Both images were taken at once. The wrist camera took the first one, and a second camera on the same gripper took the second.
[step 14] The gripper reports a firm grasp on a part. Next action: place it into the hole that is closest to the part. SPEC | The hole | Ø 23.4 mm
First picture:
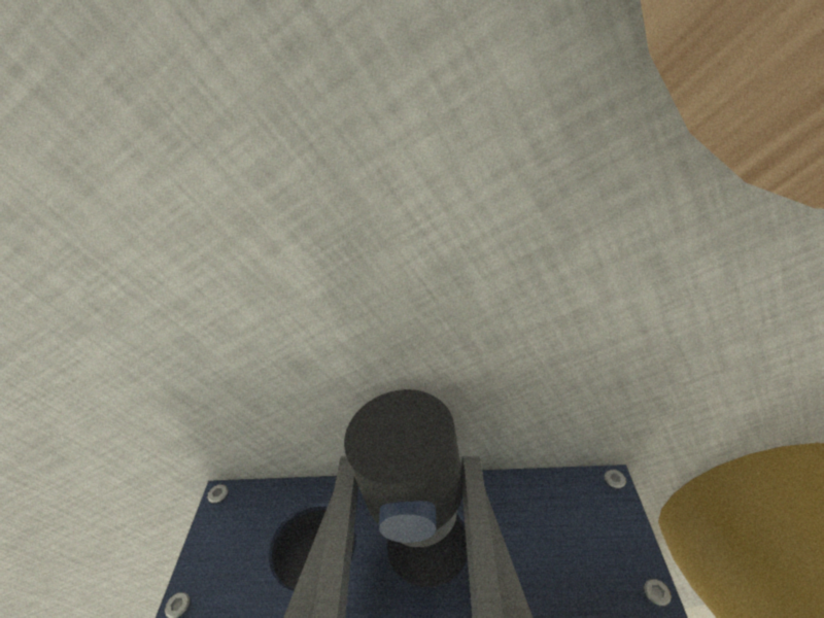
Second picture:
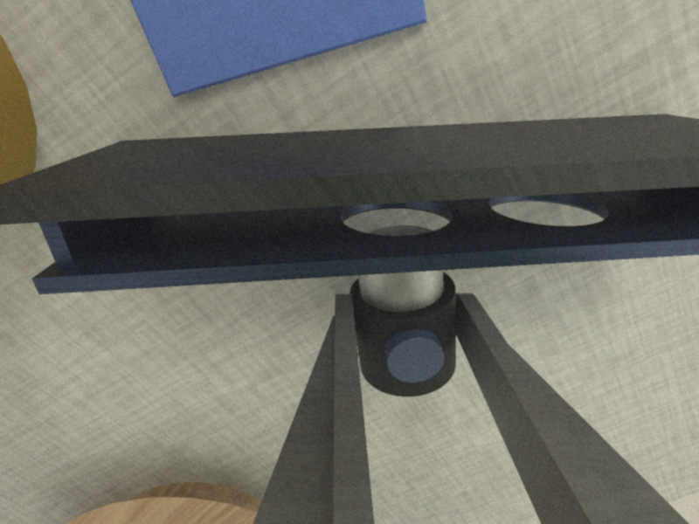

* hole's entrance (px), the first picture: x=427, y=540
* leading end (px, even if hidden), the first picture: x=421, y=511
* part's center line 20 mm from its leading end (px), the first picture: x=410, y=471
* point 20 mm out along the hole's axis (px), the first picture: x=423, y=503
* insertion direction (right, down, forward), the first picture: [0.07, 0.79, 0.61]
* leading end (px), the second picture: x=397, y=241
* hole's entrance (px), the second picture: x=395, y=227
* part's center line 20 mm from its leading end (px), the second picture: x=403, y=311
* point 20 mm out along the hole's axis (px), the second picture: x=394, y=305
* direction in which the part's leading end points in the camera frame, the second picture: [-0.12, -0.89, -0.45]
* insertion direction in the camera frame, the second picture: [-0.04, -0.89, -0.45]
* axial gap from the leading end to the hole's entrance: 6 mm
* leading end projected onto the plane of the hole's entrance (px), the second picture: x=398, y=218
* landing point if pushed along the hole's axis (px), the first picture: x=422, y=521
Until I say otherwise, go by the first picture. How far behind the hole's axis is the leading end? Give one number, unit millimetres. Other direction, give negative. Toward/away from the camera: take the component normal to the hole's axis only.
+6
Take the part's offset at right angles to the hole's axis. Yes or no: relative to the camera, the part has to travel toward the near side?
Yes
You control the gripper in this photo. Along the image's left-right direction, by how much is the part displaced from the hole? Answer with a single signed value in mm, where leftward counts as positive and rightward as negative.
+1 mm
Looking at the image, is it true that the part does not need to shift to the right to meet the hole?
No
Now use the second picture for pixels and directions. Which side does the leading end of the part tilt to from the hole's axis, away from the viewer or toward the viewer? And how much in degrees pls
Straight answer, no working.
1° toward
